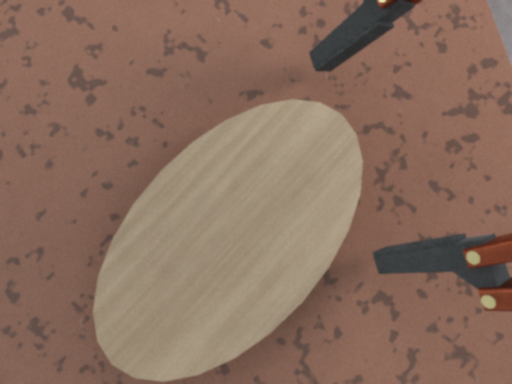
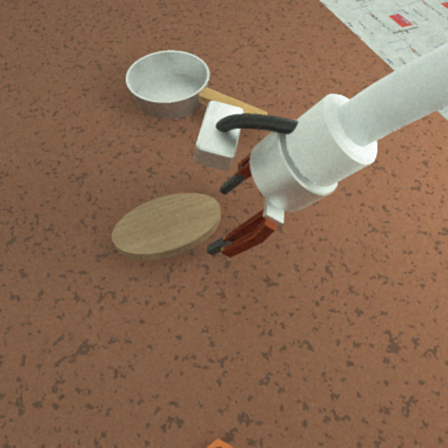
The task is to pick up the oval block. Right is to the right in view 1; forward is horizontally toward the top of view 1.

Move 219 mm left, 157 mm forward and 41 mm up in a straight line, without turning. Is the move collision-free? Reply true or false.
false
